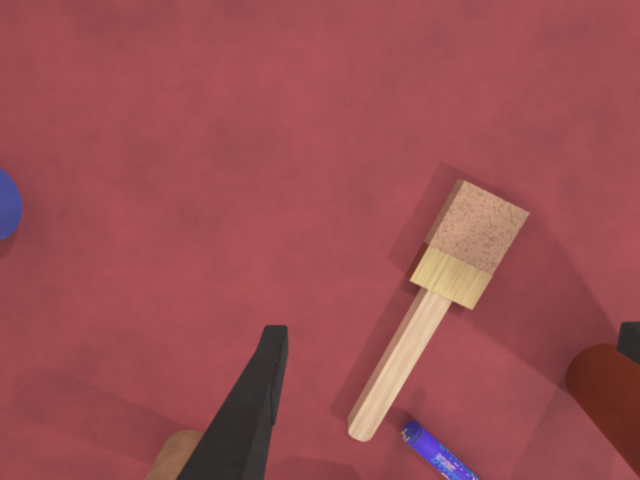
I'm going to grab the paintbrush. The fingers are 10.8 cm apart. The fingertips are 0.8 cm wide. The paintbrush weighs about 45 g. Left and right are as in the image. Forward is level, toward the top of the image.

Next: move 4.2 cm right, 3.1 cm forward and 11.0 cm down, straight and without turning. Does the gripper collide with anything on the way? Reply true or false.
false

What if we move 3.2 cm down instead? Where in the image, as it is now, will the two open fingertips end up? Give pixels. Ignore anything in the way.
[295, 303] and [556, 300]

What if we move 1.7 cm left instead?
[238, 339] and [566, 336]

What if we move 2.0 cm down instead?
[293, 314] and [575, 311]

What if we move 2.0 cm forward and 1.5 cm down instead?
[291, 269] and [594, 266]

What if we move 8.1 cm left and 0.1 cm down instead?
[47, 336] and [369, 333]

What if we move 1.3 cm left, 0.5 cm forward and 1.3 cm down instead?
[255, 310] and [555, 307]

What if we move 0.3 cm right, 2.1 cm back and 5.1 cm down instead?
[306, 329] and [533, 327]

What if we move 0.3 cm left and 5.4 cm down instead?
[292, 285] and [521, 282]
